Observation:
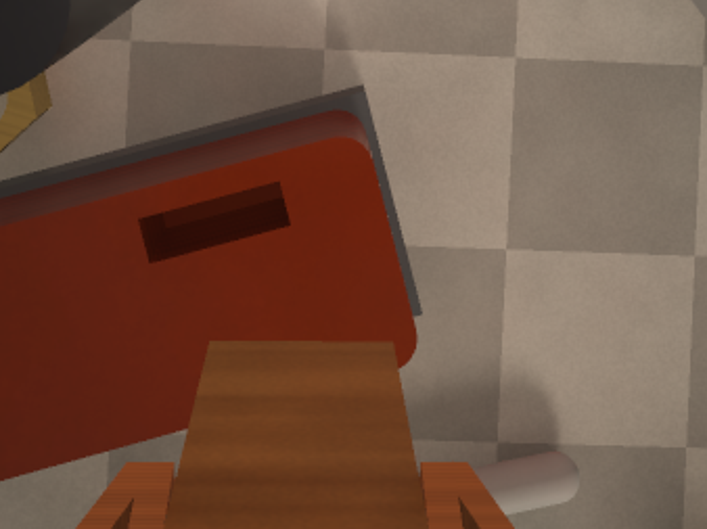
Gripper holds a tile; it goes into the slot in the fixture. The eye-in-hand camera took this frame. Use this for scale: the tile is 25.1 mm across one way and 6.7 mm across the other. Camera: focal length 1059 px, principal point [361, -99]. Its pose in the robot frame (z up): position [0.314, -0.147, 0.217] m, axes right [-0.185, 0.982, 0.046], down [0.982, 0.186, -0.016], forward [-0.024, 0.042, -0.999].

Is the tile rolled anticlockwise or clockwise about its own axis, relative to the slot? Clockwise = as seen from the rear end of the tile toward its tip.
clockwise
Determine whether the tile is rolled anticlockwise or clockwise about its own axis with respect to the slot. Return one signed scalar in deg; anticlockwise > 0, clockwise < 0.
-16
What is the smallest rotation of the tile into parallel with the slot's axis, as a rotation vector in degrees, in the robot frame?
[0, 0, 0]
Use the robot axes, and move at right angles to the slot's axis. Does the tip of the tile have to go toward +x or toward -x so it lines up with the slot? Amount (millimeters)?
1.4 mm -x
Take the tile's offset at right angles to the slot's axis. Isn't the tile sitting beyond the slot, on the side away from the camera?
Yes
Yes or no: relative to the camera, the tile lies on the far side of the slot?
Yes
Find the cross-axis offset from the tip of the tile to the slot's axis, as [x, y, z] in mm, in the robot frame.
[-1.4, -17.3, 0.0]
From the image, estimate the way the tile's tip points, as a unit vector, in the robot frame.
[0.00, 0.00, -1.00]
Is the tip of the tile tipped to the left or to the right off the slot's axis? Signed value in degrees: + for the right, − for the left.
0
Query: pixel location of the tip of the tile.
[301, 365]
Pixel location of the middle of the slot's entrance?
[214, 222]
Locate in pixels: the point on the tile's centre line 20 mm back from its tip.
[299, 436]
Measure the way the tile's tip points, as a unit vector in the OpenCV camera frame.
[-0.05, 0.02, 1.00]
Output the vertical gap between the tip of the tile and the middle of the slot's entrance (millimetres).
53.0
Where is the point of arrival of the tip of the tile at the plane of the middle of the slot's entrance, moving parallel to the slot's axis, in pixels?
[304, 245]
